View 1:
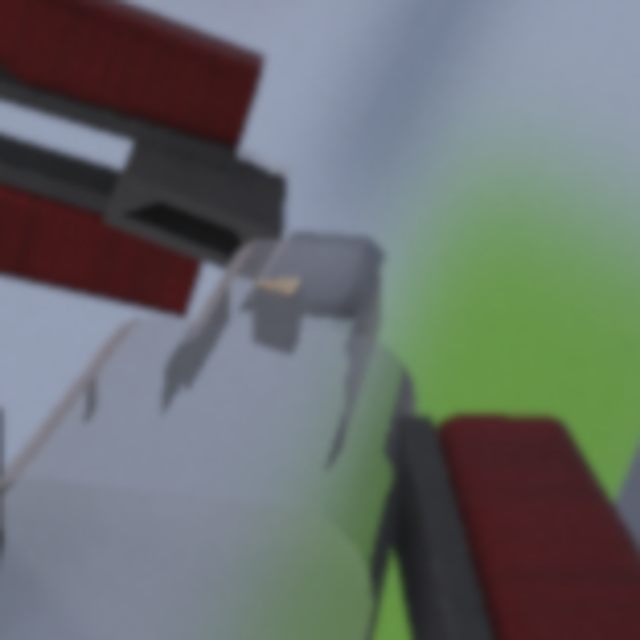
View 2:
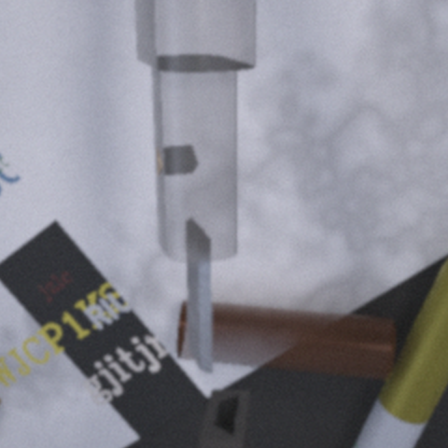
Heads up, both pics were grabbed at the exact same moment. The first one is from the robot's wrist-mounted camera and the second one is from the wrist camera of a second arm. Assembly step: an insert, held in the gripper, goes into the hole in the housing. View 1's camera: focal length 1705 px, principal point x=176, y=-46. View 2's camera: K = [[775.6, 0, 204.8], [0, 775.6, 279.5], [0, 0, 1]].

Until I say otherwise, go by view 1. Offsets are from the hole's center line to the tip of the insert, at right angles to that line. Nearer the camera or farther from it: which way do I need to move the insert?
Farther from it.

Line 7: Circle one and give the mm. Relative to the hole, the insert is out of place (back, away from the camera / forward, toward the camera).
Forward, toward the camera, 1.7 mm

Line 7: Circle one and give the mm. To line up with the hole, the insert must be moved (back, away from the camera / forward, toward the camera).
Back, away from the camera, 1.7 mm

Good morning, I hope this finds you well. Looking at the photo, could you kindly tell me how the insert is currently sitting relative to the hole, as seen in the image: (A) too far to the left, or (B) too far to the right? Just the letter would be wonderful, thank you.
B

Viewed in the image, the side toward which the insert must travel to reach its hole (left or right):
Left

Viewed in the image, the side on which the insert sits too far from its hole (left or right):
Right

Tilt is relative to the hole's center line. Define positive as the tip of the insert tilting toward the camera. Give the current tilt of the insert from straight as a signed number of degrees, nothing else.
-2.3

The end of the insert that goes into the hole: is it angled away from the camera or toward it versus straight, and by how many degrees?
Away from the camera, 2.3°

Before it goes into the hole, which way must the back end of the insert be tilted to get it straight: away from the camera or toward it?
The back end must be tilted 2.3° away from the camera.

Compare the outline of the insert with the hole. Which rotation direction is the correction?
Clockwise

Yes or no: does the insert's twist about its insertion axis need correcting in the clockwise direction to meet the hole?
Yes

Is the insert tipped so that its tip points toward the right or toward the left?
Its tip points toward the right.
